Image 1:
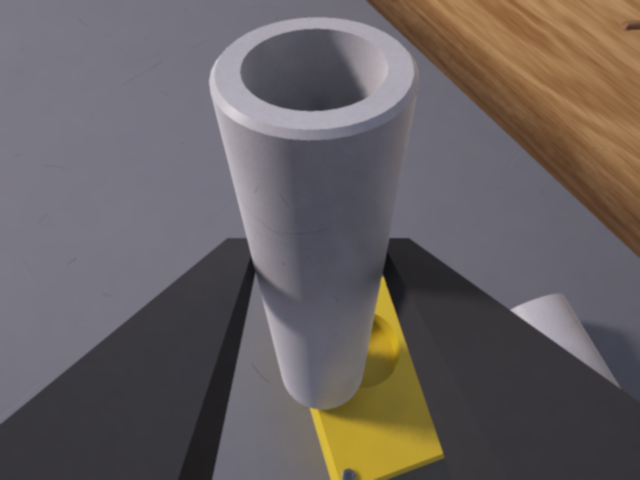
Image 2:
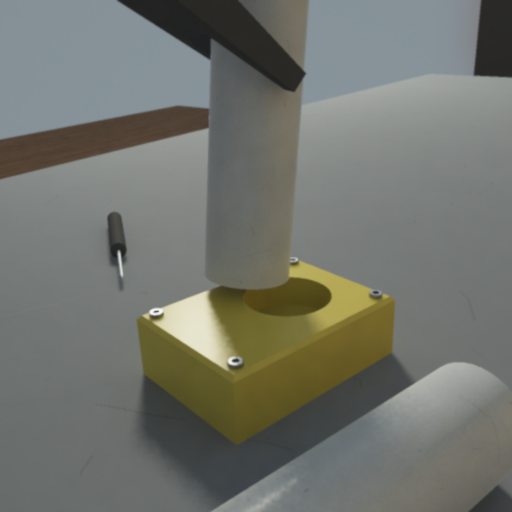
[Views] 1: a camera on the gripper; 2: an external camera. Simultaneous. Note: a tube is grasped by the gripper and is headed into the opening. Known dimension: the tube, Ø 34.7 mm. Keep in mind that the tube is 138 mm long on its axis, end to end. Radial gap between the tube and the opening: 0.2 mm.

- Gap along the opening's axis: 0.004 m
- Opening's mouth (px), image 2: [287, 295]
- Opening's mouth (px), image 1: [360, 347]
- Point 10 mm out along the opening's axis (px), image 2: [287, 272]

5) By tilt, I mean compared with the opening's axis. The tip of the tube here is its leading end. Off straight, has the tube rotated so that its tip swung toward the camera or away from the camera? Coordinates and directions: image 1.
Toward the camera
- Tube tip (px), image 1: [322, 367]
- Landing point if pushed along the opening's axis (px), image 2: [247, 284]
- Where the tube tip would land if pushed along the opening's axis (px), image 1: [321, 369]

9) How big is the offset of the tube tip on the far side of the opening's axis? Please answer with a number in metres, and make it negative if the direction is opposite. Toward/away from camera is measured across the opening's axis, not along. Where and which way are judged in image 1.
-0.015

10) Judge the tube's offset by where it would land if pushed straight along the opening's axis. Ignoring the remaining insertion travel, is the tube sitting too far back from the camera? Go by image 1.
No.

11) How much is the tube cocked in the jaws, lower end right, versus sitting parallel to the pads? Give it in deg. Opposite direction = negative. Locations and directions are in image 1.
+2
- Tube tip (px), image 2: [247, 274]
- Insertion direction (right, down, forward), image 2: [0.02, 0.92, 0.39]
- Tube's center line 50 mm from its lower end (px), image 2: [253, 152]
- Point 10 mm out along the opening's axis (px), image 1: [363, 340]
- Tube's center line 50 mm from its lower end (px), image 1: [320, 312]

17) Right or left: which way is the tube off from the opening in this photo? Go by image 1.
It's off to the left.

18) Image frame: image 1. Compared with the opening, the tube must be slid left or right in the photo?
Right
